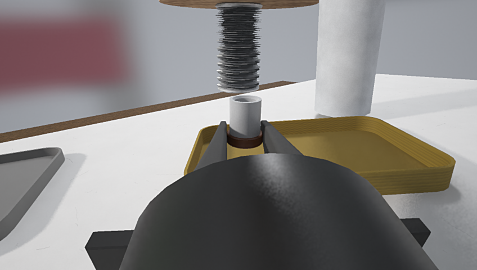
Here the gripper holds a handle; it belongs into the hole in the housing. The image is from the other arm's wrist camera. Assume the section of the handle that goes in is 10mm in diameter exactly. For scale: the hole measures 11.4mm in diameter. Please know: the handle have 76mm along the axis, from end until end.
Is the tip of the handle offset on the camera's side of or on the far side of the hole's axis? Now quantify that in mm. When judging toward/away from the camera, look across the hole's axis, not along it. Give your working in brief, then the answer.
Tip at (238, 88), hole at (245, 98)
Gap along the axis ≈ 18.7 mm
Pushed straight in, it lands at (237, 160)
Its miss has a component of 55.1 px towards the camera
Scale that way ≈ 0.84 px/mm
Offset = 55.1 / 0.84 = 65.6 mm
=> 65.6 mm to the camera's side

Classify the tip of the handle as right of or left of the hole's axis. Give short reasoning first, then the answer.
Tip at (238, 88), hole at (245, 98)
Gap along the axis ≈ 18.7 mm
Pushed straight in, it lands at (237, 160)
Its miss has a component of 6.0 px left
Scale that way ≈ 2.59 px/mm
Offset = 6.0 / 2.59 = 2.3 mm
=> Left

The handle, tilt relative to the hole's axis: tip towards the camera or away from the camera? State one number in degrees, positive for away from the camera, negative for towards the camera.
1

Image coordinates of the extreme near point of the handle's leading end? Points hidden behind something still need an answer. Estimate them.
(237, 93)

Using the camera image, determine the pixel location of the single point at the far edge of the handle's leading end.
(238, 84)

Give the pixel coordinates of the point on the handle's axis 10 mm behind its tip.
(238, 42)

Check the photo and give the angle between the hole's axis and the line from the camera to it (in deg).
76

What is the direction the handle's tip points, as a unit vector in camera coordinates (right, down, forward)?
[-0.01, 0.92, 0.39]

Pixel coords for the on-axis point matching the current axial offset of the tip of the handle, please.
(246, 60)

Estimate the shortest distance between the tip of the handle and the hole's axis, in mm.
65.6
